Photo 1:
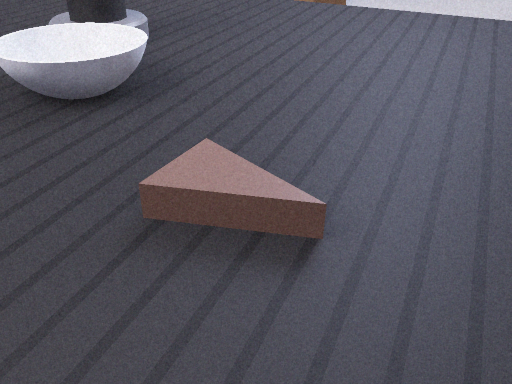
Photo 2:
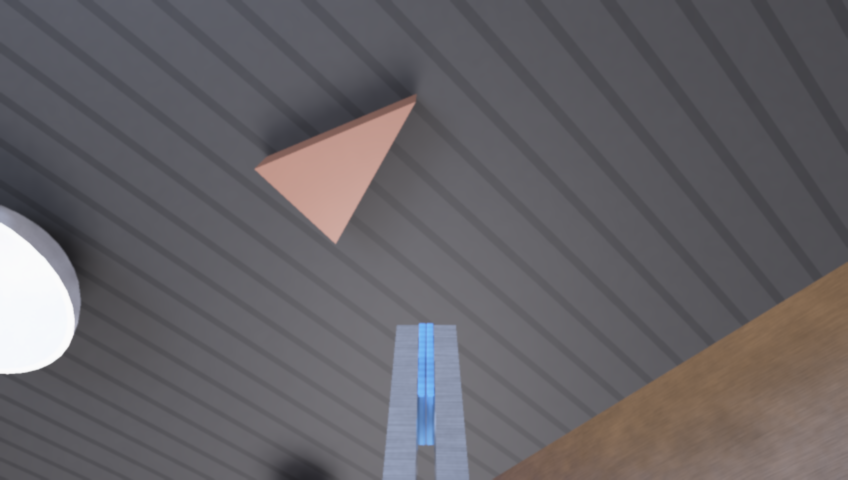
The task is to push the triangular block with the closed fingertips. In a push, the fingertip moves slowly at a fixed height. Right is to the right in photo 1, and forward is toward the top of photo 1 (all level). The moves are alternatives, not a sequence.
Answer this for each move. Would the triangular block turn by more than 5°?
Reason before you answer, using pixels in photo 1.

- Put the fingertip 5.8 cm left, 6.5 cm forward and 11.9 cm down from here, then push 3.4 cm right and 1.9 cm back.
Center of mass: (221, 189)
Path: (133, 156) to (199, 176)
The line of the push goes through the center of mass.
That leaves almost no lever to turn it.
Answer: No.

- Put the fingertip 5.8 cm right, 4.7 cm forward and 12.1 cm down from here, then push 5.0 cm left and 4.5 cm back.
Center of mass: (221, 189)
Path: (377, 181) to (271, 241)
Looking along the push, its line passes 4.3 cm left of the center of mass.
Pushing on the left turns it clockwise.
Answer: Yes.

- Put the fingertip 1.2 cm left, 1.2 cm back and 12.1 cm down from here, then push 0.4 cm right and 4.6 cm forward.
Center of mass: (221, 189)
Path: (214, 263) to (231, 194)
Looking along the push, its line passes 0.5 cm right of the center of mass.
Pushing on the right turns it counterclockwise.
Answer: Yes.
